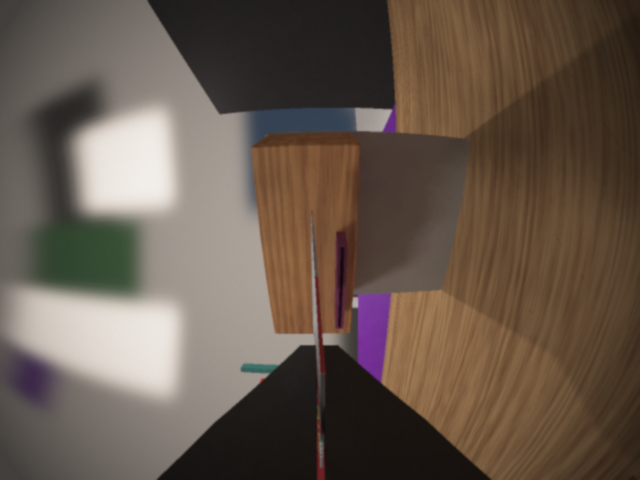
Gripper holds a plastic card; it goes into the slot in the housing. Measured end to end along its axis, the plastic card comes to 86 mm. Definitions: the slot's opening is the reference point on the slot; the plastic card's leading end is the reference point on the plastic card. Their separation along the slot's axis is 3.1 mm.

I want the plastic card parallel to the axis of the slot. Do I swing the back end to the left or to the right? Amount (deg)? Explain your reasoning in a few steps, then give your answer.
Tip at (312, 263)
50 mm back along its center line: (316, 337)
If it were straight, that would be at (310, 342)
The difference has a component of 6.1 px to the right
At about 2.98 px/mm, that's 6.1 / 2.98 = 2.0 mm
Its back end leans asin(2.0 / 50) = 2° that way, so its tip points to the left
=> left, 2°

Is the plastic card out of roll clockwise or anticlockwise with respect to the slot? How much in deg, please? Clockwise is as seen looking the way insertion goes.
clockwise, 1°

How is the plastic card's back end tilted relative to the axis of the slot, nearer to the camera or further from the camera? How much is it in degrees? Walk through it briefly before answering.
If it were straight, the plastic card would be seen about 33° from end-on
It's seen about 30° from end-on
Its back end leans 33 - 30 = 3° nearer to the camera, so its tip points further from the camera
=> nearer, 3°

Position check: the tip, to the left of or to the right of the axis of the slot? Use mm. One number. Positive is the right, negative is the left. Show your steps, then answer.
Tip at (312, 263), slot at (341, 291)
Gap along the axis ≈ 3.1 mm
Pushed straight in, it lands at (312, 259)
Its miss has a component of 26.5 px to the left
Scale that way ≈ 1.96 px/mm
Offset = 26.5 / 1.96 = 13.5 mm
=> -13.5

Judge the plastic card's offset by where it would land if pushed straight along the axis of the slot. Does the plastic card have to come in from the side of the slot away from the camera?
No

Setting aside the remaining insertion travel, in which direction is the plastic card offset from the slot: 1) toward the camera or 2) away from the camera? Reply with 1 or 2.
1

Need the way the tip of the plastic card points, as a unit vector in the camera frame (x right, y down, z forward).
[-0.05, -0.43, 0.90]
